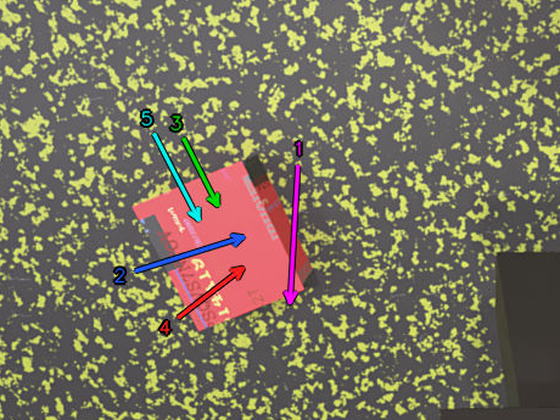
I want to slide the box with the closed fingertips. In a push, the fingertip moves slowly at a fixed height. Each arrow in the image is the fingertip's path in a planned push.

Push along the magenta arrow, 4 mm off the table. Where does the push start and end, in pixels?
From [297, 166] to [290, 302]

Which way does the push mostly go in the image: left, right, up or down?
down

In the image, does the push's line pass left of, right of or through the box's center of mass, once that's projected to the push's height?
Right of it

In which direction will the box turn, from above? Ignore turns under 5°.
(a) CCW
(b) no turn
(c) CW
c
